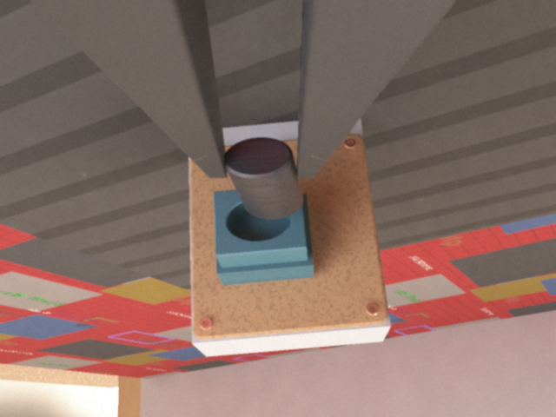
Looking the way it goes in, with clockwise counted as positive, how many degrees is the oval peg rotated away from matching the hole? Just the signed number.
+4

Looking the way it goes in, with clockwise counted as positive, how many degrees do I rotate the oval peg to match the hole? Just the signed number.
-4

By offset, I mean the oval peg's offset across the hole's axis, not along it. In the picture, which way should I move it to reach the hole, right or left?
left

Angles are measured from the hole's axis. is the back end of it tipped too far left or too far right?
left

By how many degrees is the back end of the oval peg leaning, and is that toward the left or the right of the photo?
4°, toward the left.
